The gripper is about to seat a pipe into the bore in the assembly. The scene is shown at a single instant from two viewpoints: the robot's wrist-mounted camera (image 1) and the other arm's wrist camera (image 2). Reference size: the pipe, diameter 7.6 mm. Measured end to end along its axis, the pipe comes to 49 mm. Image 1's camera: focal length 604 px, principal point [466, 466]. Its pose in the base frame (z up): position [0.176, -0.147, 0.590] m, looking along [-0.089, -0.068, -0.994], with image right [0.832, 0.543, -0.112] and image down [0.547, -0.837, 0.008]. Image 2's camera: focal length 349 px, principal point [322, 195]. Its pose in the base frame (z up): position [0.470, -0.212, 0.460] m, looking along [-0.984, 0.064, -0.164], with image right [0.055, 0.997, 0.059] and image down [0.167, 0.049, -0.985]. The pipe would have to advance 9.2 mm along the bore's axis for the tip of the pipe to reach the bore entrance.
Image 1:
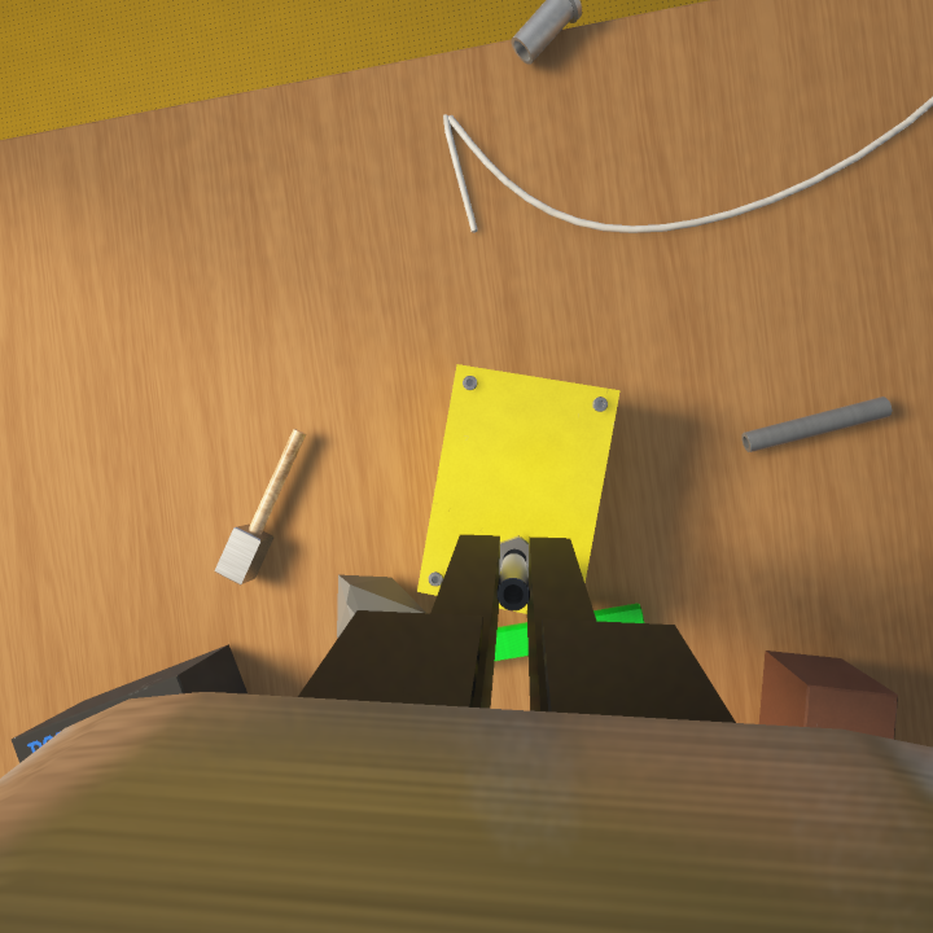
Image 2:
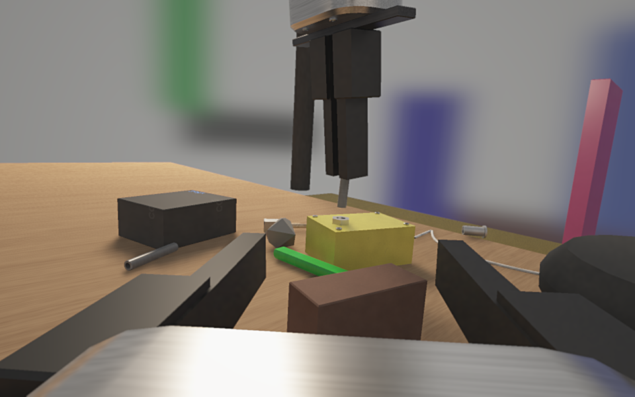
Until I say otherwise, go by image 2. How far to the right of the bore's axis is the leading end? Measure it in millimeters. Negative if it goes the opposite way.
0
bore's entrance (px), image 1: [514, 561]
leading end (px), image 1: [514, 566]
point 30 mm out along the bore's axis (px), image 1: [511, 579]
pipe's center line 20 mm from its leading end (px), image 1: [513, 575]
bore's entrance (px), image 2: [340, 218]
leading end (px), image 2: [341, 207]
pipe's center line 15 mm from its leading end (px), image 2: [343, 189]
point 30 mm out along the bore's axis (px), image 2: [343, 182]
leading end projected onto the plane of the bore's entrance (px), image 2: [340, 218]
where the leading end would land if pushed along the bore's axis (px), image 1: [514, 561]
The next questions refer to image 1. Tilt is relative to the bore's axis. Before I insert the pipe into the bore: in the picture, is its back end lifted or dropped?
Lifted
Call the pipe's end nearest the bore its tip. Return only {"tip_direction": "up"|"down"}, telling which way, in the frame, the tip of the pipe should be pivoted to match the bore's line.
{"tip_direction": "up"}
